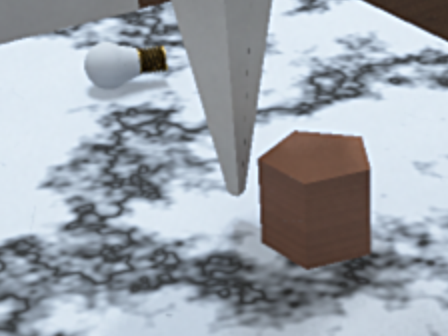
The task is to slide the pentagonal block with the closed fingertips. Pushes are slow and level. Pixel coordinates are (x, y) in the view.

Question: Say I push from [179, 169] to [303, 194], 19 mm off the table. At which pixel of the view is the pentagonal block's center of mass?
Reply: [318, 198]

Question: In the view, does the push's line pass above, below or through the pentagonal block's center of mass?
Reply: Through it

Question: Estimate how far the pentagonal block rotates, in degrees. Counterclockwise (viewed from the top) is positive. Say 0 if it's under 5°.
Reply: 0
